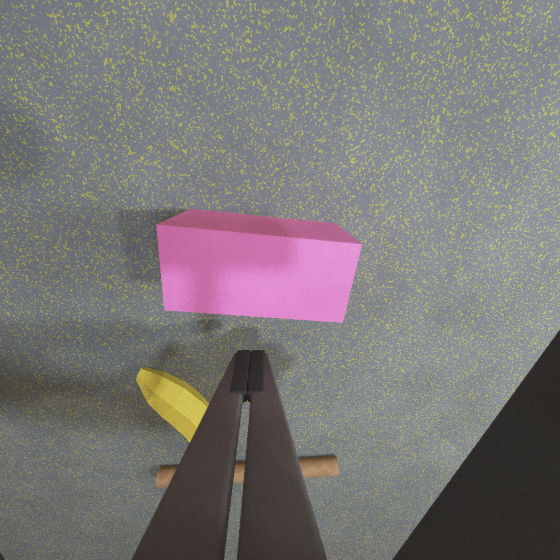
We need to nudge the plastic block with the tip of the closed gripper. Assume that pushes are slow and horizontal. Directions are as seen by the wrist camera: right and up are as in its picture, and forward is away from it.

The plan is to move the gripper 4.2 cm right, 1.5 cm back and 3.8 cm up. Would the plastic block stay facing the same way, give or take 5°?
No

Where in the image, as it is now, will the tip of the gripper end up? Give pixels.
[323, 294]
